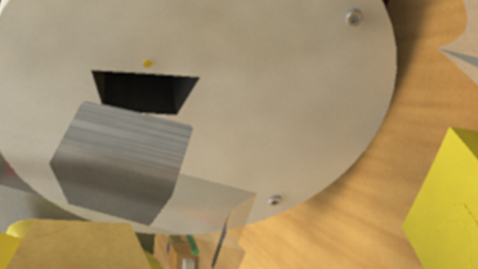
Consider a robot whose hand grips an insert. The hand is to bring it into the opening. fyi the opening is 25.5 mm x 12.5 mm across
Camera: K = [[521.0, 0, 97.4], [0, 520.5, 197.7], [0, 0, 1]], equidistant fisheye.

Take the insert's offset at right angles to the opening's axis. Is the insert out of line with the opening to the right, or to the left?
left
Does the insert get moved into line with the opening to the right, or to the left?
right
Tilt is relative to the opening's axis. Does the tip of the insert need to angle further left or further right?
Further left
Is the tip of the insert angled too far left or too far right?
Too far right
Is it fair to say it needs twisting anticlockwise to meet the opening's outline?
No
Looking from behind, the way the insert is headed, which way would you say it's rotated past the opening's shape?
Counterclockwise.
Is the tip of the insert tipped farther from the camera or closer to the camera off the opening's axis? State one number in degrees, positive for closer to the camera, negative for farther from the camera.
0
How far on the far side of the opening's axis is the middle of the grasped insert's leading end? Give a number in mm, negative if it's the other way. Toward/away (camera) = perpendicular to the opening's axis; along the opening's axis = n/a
-1.5
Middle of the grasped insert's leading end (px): [136, 130]
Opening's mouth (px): [143, 93]
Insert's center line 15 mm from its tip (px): [115, 181]
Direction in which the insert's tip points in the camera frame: [0.32, -0.75, 0.57]
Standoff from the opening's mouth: 14.3 mm
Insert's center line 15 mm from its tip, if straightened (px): [139, 183]
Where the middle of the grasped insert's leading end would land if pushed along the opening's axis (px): [134, 89]
